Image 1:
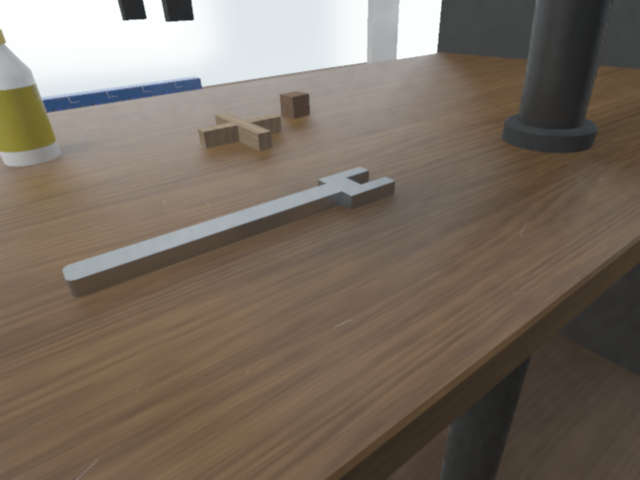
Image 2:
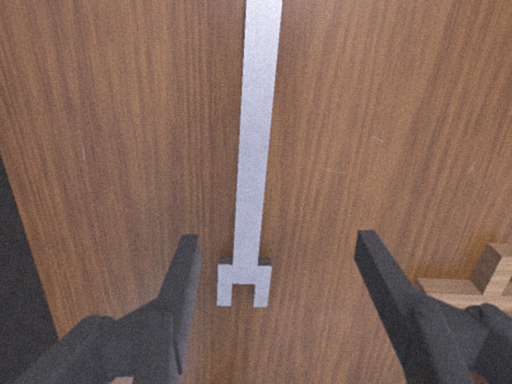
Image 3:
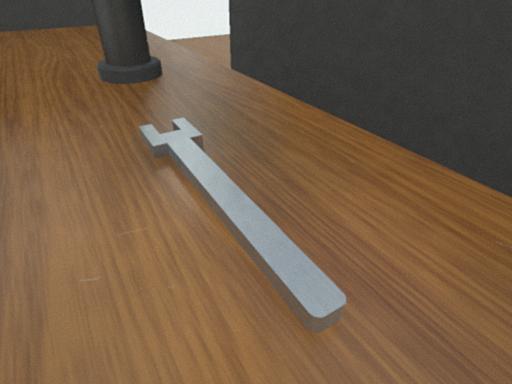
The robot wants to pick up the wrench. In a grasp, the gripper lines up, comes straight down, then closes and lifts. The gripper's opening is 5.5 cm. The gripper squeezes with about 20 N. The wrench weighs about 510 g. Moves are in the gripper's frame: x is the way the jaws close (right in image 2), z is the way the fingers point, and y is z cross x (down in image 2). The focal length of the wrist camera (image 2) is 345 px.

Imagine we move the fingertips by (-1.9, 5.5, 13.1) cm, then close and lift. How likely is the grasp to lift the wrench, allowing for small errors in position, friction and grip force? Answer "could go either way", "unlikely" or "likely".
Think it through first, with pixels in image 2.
Open fingertips: (201, 202) and (273, 200)
Their height above the table: 0.5 cm
Way in: clear.
The fingers overlap it by 0.7 cm from their tips.
Width at the pads: 2.0 cm
Once gripped, the pads press on it about 5° from head-on.
Weight: about 510 g
Center of mass: (249, 194), 0.7 cm horizontally from the middle of where it's gripped
The pads can hold that.
Answer: likely

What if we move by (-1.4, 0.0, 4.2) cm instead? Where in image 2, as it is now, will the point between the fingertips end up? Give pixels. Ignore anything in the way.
(240, 192)

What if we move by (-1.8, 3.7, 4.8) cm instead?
(235, 250)

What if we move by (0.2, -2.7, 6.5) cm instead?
(271, 119)

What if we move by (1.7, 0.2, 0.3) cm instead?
(325, 245)

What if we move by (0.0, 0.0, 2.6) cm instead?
(272, 209)

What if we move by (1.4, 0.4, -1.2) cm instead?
(323, 279)

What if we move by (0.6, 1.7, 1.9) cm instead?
(287, 252)

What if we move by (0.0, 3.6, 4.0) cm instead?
(269, 256)
